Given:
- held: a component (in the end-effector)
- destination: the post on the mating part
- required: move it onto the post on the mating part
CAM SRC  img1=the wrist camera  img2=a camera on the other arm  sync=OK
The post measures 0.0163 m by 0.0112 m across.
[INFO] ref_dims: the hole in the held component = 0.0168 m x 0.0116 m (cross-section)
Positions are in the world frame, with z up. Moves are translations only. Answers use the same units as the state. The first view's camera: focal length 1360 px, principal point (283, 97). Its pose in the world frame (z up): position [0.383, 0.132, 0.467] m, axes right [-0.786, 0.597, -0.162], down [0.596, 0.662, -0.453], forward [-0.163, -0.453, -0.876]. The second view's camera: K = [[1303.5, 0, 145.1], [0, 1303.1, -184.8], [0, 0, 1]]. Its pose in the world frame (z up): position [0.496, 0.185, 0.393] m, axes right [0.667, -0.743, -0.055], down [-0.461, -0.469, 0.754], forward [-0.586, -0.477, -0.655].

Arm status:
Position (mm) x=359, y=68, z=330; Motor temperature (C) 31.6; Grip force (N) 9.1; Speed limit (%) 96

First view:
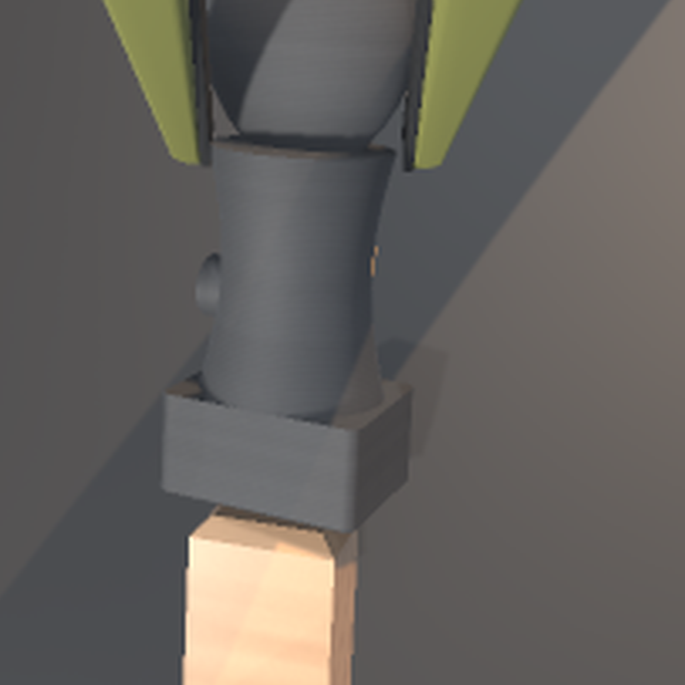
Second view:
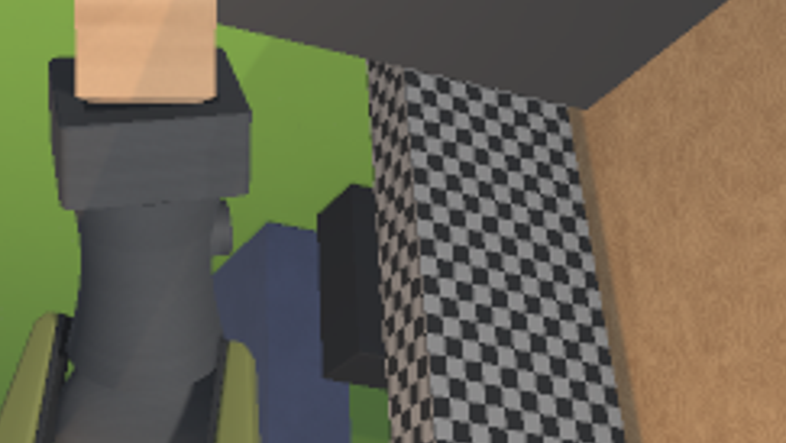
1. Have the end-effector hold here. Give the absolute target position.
x=359, y=68, z=330
